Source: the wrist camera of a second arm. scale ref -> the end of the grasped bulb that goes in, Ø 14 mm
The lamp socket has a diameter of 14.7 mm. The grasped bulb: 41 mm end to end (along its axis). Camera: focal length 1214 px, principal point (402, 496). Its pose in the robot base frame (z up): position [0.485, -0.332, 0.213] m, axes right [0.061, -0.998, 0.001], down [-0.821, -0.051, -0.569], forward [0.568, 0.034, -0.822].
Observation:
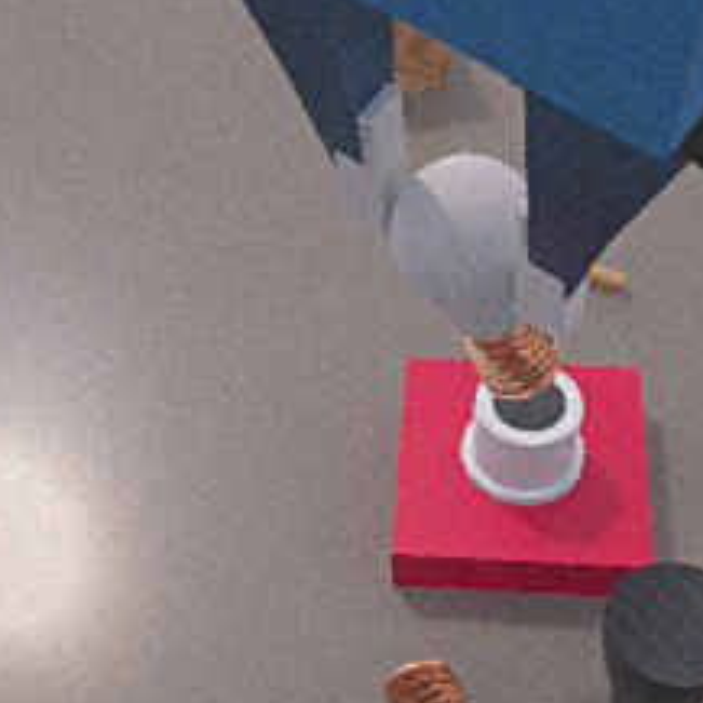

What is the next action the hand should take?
Swing the grasped bulb's rear end 23.4 degrees right and 9.4 degrees closer to the camera, pivoting on its leading end. Move the grasped bulb 1.6 mm right and 15.8 mm farther from the camera. Then push it straight in.

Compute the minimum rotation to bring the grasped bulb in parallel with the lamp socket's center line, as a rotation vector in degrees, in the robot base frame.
[23, -11, 0]

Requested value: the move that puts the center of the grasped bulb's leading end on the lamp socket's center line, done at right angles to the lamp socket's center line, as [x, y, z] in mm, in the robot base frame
[15.6, -3.1, 0.0]

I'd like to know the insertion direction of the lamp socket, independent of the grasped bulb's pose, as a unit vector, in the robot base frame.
[0.00, 0.00, -1.00]

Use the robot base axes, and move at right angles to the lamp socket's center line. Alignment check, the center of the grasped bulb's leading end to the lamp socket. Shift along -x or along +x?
+x

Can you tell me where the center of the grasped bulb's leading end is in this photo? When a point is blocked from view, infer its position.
(524, 374)

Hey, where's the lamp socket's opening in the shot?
(529, 402)

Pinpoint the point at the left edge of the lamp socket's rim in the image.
(491, 397)

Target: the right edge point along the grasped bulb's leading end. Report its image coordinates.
(562, 367)

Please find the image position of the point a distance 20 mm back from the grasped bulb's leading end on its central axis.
(485, 280)

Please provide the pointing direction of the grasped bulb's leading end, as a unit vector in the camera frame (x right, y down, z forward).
[0.37, 0.69, 0.62]

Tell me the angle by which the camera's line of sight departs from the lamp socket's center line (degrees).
39.5

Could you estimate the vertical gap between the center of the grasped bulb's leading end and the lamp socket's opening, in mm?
26.2

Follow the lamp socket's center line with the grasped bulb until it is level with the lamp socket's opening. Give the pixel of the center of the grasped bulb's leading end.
(512, 466)
